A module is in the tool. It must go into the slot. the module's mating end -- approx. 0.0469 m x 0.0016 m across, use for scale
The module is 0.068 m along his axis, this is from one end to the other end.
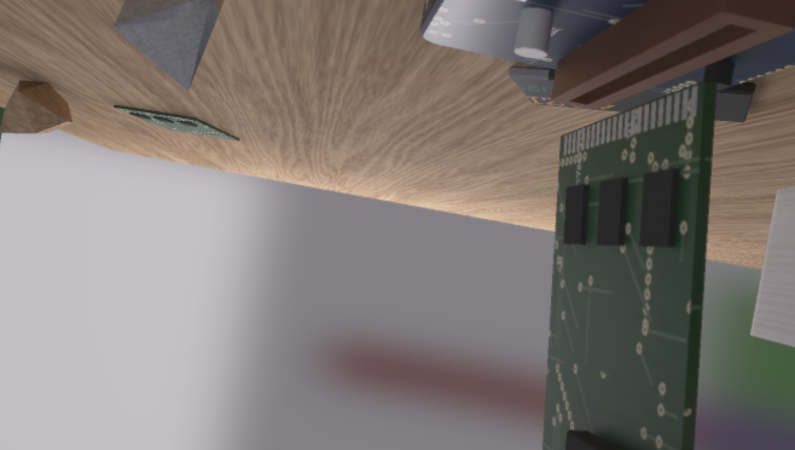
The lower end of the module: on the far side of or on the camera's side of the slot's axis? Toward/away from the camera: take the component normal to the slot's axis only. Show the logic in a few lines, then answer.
Leading end at (622, 113), slot at (641, 74)
Gap along the axis ≈ 4.9 mm
Pushed straight in, it lands at (628, 80)
Its miss has a component of 8.2 px away from the camera
Scale that way ≈ 1.86 px/mm
Offset = 8.2 / 1.86 = 4.4 mm
Answer: far side

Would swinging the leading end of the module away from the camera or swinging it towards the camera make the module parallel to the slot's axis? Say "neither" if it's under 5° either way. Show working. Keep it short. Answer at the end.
If it were straight, the module would be seen about 78° from end-on
It's seen about 80° from end-on
Its back end leans 80 - 78 = 2° away from the camera, so its leading end points towards the camera
Answer: neither

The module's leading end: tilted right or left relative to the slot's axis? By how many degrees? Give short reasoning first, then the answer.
Leading end at (622, 113)
30 mm back along its center line: (610, 313)
If it were straight, that would be at (586, 311)
The difference has a component of 23.8 px right
At about 6.92 px/mm, that's 23.8 / 6.92 = 3.4 mm
Its back end leans asin(3.4 / 30) = 7° that way, so its leading end points left
Answer: left, 7°

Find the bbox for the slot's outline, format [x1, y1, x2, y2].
[568, 23, 758, 104]

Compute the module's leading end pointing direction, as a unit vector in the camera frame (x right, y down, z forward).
[0.05, -1.00, -0.02]

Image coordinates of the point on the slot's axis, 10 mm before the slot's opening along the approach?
(629, 143)

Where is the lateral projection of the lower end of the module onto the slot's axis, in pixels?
(635, 108)
